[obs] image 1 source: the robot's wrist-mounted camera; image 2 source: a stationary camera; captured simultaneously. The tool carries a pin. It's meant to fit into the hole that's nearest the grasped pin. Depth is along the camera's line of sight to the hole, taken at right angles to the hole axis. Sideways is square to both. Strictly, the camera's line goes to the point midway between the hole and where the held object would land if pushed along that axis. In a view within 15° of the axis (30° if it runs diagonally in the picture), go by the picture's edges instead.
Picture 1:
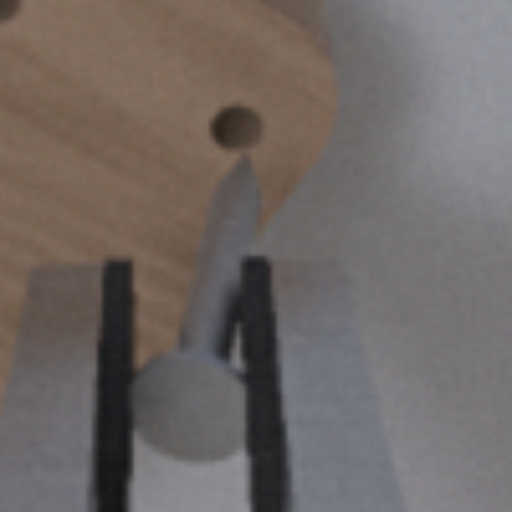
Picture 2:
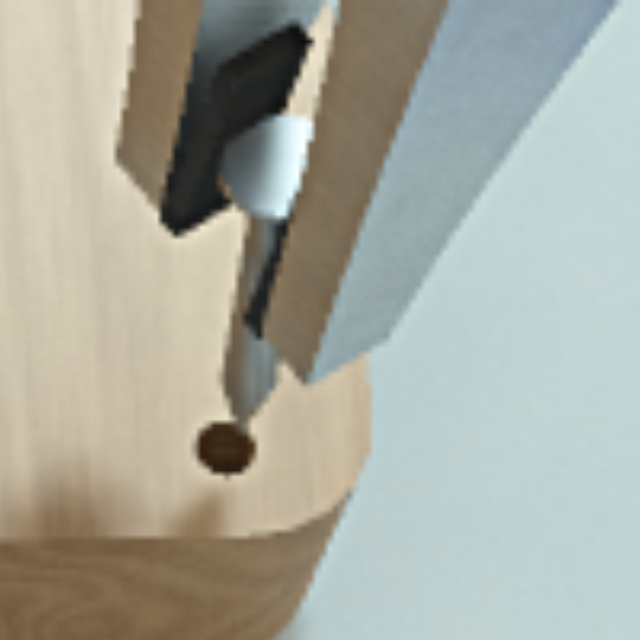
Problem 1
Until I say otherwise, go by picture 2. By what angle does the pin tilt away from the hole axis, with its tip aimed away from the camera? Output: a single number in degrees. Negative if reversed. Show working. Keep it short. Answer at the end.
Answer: Tip at (240, 428)
30 mm back along its center line: (280, 193)
If it were straight, that would be at (321, 234)
The difference has a component of 28.1 px farther from the camera
At about 11.41 px/mm, that's 28.1 / 11.41 = 2.5 mm
Its back end leans asin(2.5 / 30) = 5° that way, so its tip points closer to the camera
Answer: -5
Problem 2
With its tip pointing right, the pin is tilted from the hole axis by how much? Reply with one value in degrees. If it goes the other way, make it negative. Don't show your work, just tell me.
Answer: 8
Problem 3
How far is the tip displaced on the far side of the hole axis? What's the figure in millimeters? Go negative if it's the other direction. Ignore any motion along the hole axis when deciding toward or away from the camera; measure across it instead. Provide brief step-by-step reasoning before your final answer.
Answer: Picture 2: tip at (240, 428), hole at (225, 448)
Picture 1: tip at (246, 156), hole at (236, 128)
Let g be the gap along the axis, d the offset away from picture 2's camera, and s the offset to the right in picture 2
s ≈ 0.5 mm
In picture 2 it looks 1.9 mm out along the axis: 0.52 g + 0.86 d = 1.9
In picture 1 it looks 2.5 mm out along the axis: 0.54 g - 0.73 d - 0.43 s = 2.5
Solving: g = 4.4 mm, d = -0.5 mm
Answer: -0.5
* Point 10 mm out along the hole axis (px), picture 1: (240, 192)
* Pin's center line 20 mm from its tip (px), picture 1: (215, 298)
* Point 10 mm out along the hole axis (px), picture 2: (250, 386)
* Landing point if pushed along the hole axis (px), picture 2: (229, 455)
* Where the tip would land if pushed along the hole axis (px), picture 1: (244, 129)
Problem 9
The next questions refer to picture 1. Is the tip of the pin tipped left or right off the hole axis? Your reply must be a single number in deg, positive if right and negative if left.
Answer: 9
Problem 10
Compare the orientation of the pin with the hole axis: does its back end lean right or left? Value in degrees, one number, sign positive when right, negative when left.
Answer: -9
